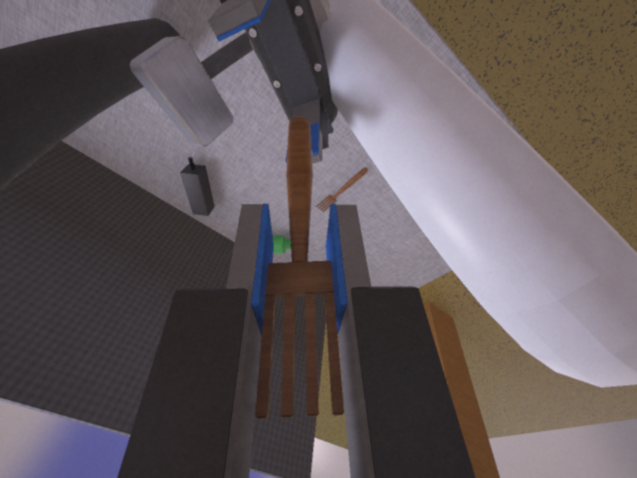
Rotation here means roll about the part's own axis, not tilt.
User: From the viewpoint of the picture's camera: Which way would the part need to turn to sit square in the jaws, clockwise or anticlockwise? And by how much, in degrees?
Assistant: Clockwise, 3.5 deg

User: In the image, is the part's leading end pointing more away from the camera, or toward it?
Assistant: Away
